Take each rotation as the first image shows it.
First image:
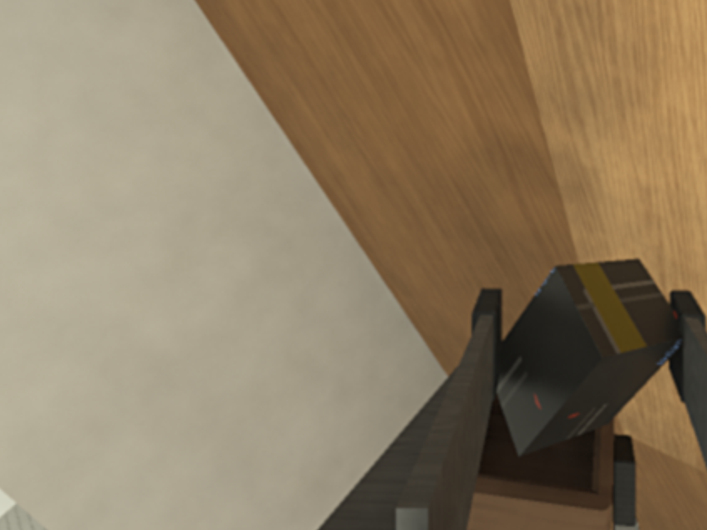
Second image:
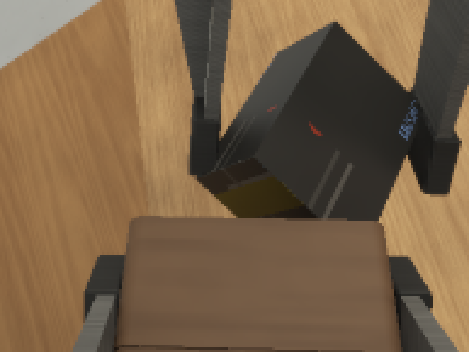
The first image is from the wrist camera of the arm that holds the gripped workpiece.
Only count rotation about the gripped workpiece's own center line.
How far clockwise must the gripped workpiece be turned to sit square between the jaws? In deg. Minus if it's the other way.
29.6
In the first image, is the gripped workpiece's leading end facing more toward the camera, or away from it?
away
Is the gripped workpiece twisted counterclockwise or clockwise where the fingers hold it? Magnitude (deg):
counterclockwise, 29.6 degrees
